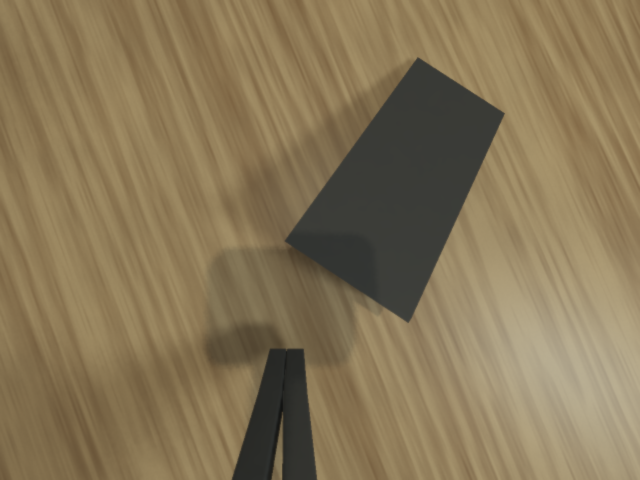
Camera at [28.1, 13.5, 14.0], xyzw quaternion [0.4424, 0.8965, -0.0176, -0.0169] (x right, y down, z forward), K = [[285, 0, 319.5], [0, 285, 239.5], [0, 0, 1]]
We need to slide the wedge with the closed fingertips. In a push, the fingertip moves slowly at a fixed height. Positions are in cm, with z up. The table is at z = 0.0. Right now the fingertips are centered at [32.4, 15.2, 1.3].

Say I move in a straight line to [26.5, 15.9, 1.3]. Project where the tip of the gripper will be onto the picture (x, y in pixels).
[380, 259]

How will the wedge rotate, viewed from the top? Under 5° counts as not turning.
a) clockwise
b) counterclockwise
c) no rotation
b

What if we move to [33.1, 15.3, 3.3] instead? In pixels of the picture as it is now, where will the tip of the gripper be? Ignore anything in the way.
[271, 392]
